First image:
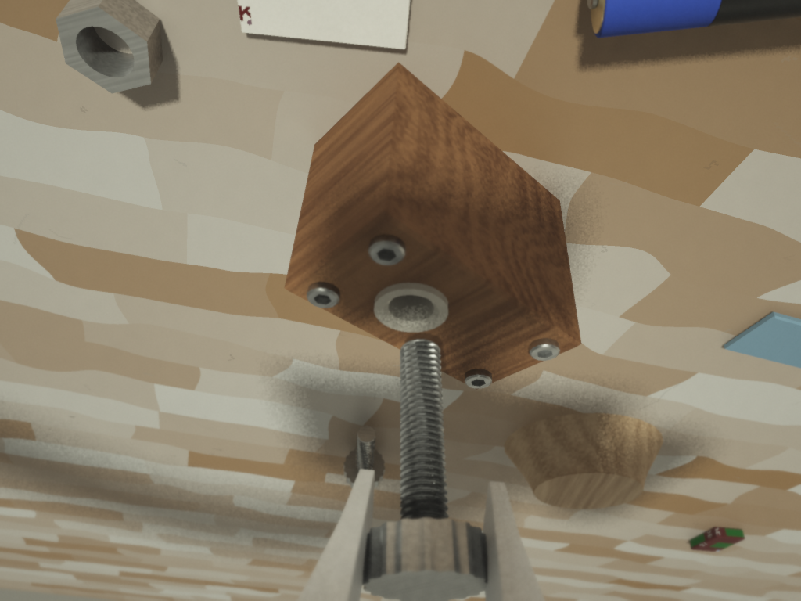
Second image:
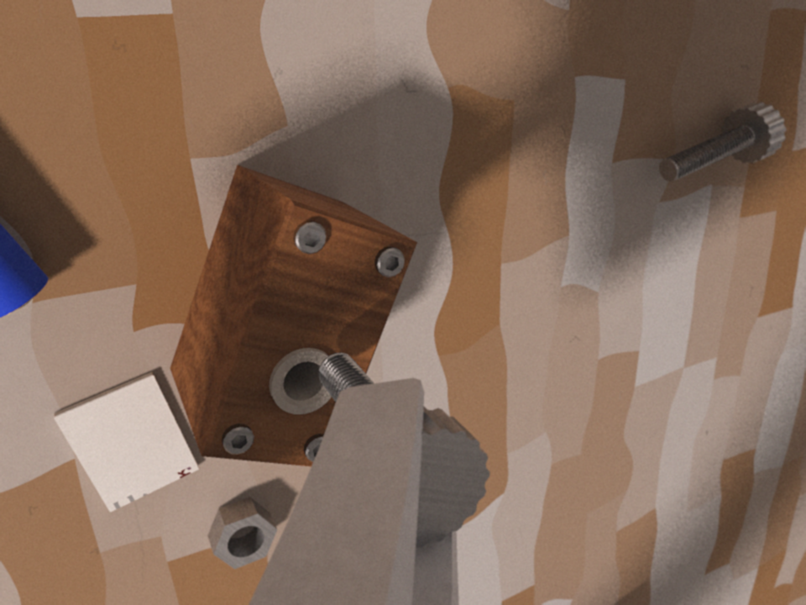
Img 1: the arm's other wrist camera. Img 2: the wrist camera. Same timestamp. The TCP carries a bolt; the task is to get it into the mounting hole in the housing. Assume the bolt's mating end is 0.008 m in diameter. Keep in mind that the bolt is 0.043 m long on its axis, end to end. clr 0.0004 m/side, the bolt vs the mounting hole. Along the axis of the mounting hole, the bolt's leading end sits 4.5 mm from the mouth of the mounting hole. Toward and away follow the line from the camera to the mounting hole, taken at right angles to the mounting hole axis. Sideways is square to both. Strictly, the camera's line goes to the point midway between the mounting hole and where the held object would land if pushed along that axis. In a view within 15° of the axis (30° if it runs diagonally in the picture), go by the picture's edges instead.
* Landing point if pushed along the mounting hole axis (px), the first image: (420, 330)
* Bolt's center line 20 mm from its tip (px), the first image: (422, 444)
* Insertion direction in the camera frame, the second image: [-0.45, -0.33, 0.83]
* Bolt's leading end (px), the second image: (336, 370)
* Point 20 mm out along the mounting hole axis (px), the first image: (406, 406)
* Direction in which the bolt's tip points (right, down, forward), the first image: [0.00, -0.78, 0.62]

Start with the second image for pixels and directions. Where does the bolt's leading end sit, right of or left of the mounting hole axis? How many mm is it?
6 mm right

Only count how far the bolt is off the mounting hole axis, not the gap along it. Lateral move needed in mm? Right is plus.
-6 mm

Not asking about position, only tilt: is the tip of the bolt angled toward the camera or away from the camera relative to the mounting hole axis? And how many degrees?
3° away

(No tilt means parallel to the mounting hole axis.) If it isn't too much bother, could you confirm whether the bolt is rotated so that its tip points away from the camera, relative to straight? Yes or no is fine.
Yes
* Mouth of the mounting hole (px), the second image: (305, 383)
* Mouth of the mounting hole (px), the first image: (411, 311)

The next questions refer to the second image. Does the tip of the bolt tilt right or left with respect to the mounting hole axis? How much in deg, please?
1° right
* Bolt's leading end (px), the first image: (420, 349)
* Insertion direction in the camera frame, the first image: [0.05, -0.80, 0.59]
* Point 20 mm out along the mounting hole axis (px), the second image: (341, 431)
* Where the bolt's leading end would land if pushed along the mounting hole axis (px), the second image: (328, 360)

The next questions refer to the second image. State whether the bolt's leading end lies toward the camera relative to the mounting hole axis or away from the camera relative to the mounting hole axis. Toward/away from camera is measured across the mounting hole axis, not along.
Toward

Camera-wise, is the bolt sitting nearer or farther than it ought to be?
nearer
